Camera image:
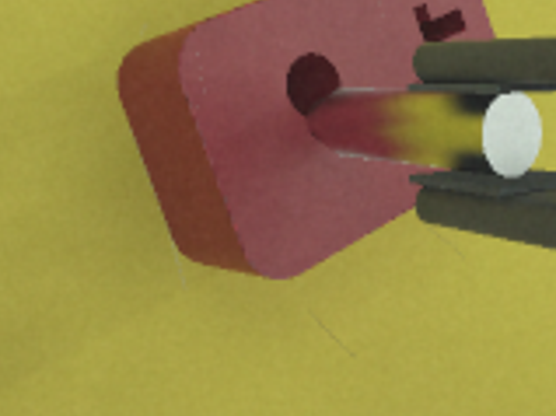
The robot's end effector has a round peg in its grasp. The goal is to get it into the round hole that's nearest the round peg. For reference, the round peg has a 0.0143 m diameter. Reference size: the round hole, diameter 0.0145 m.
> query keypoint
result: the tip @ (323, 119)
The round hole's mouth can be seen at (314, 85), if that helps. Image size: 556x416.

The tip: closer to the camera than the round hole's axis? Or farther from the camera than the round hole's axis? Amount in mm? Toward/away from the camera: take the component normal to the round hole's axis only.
0.8 mm farther
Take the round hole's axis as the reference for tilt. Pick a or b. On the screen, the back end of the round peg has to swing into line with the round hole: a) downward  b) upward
b
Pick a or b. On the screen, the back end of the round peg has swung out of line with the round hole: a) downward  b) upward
a
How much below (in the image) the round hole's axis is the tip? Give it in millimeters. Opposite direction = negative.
7.6
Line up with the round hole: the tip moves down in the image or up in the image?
up
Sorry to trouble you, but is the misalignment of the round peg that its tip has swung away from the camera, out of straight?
No
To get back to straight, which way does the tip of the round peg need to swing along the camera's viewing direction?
Away from the camera
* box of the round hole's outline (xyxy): [285, 53, 341, 118]
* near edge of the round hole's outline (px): (286, 88)
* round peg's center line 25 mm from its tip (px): (400, 125)
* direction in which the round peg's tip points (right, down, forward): [-0.53, 0.02, 0.85]
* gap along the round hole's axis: 0.6 mm
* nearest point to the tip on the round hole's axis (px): (315, 85)
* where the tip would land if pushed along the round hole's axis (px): (321, 120)
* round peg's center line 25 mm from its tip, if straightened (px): (396, 113)
